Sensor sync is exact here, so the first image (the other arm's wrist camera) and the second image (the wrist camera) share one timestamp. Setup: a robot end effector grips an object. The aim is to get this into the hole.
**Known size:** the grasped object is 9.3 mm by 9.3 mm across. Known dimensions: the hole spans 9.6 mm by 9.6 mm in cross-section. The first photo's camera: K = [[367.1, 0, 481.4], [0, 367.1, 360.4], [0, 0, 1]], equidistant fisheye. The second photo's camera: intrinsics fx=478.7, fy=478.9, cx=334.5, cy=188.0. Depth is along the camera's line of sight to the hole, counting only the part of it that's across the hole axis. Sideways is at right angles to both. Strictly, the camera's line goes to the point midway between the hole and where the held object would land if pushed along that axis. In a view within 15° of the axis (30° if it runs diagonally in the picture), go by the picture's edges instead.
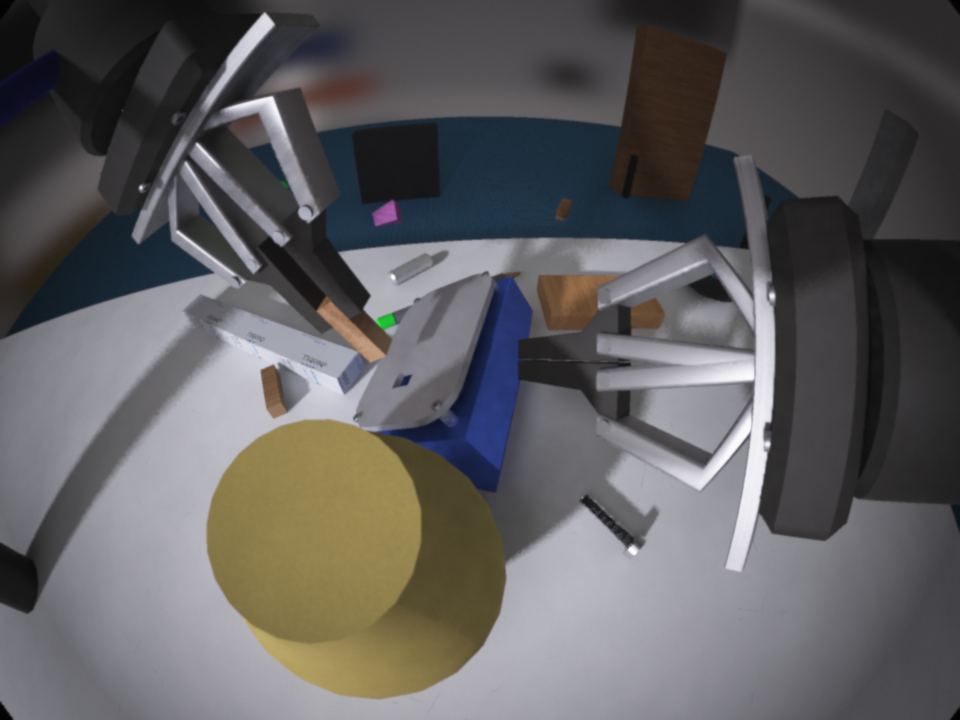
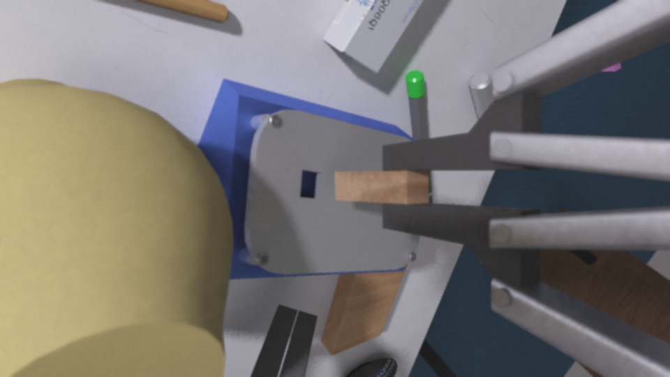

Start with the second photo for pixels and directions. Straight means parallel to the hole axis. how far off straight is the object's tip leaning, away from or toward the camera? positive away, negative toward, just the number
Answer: +2°

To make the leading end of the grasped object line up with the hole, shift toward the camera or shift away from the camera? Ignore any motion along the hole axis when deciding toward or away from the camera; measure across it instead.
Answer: toward

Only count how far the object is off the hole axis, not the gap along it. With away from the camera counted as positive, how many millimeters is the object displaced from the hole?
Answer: 1.8 mm

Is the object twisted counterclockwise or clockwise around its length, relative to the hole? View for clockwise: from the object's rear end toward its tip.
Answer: counterclockwise

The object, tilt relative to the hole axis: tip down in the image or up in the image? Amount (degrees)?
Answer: 0°
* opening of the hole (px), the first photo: (403, 378)
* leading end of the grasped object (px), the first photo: (381, 350)
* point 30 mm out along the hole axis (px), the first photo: (356, 329)
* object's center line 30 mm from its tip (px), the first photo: (330, 300)
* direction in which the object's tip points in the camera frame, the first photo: [0.52, 0.61, 0.60]
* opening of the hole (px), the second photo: (311, 184)
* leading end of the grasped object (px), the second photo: (345, 185)
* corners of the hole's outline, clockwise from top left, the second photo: (302, 169), (322, 172), (320, 199), (299, 197)
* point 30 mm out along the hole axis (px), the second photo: (374, 186)
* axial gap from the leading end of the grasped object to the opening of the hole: 15.5 mm
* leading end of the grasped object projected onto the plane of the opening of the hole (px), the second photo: (315, 184)
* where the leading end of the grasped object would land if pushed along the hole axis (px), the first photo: (404, 374)

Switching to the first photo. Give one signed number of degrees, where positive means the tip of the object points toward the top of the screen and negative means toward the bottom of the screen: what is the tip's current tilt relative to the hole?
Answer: 2

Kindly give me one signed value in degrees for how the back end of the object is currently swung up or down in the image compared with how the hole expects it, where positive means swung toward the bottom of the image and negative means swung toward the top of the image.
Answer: +2°
